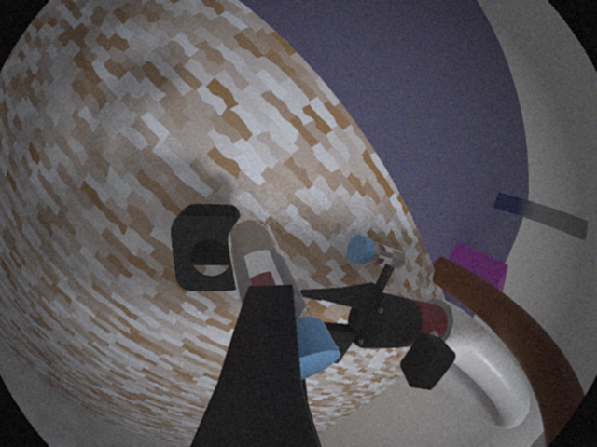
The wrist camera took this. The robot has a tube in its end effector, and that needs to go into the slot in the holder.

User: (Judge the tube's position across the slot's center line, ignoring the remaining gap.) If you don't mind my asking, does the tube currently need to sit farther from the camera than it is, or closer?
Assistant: farther

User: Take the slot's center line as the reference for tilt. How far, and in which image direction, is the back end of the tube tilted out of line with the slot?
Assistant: 4° to the right

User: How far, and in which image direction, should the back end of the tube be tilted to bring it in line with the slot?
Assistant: 4° to the left

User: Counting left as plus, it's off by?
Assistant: -25 mm

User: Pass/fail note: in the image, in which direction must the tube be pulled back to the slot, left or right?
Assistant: Left

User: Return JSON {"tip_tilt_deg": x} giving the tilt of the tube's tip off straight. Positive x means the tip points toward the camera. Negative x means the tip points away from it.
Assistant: {"tip_tilt_deg": 16}

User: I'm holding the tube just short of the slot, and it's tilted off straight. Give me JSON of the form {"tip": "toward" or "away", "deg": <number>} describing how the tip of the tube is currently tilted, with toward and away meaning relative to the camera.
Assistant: {"tip": "toward", "deg": 16}

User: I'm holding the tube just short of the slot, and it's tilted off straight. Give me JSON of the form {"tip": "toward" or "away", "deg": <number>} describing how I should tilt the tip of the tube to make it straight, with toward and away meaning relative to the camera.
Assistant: {"tip": "away", "deg": 16}
